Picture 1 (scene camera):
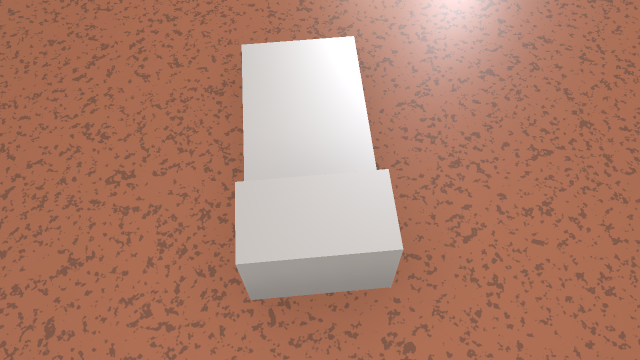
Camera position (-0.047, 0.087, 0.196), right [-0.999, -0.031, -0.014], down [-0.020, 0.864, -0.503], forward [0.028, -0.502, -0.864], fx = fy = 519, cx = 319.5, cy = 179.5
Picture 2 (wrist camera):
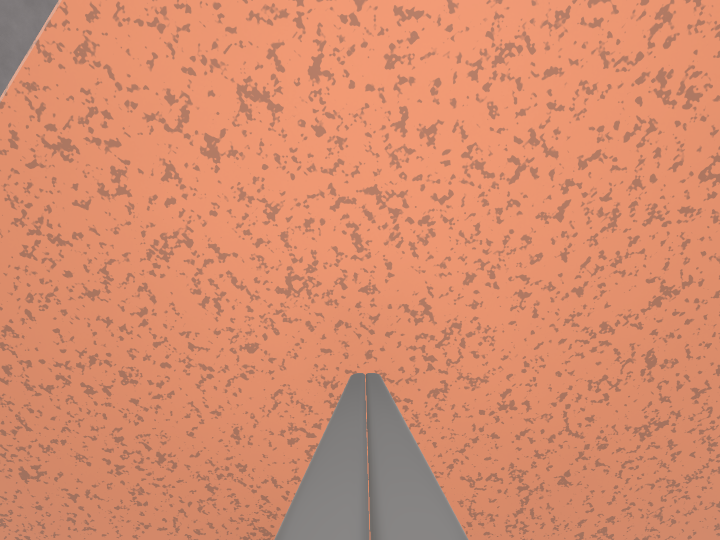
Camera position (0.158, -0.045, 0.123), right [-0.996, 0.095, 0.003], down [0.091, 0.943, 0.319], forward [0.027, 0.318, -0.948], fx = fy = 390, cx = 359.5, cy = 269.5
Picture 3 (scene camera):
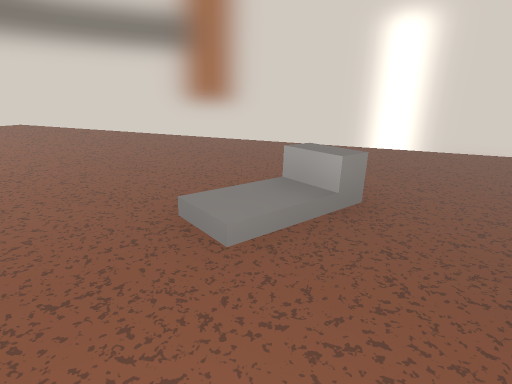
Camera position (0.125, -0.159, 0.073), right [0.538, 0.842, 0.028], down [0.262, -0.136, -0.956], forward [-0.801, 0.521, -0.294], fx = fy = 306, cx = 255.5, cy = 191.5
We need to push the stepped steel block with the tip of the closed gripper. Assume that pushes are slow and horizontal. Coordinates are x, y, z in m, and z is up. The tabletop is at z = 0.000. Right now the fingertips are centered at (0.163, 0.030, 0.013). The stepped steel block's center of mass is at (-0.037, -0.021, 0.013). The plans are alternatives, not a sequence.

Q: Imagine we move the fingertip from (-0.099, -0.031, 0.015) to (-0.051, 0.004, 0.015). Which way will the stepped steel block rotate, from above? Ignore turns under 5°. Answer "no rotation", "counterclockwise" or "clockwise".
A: clockwise

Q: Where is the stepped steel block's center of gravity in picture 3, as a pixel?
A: (294, 187)

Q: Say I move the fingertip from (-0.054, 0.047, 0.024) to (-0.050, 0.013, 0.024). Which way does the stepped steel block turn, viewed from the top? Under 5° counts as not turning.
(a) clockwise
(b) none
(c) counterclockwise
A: b

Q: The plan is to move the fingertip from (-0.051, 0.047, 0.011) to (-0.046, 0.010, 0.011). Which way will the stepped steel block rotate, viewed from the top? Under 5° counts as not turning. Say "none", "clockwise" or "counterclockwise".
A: none

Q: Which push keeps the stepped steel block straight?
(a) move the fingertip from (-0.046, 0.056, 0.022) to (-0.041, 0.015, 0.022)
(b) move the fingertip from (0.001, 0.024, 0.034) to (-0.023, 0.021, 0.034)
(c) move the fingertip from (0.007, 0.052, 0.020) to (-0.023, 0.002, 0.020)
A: (a)
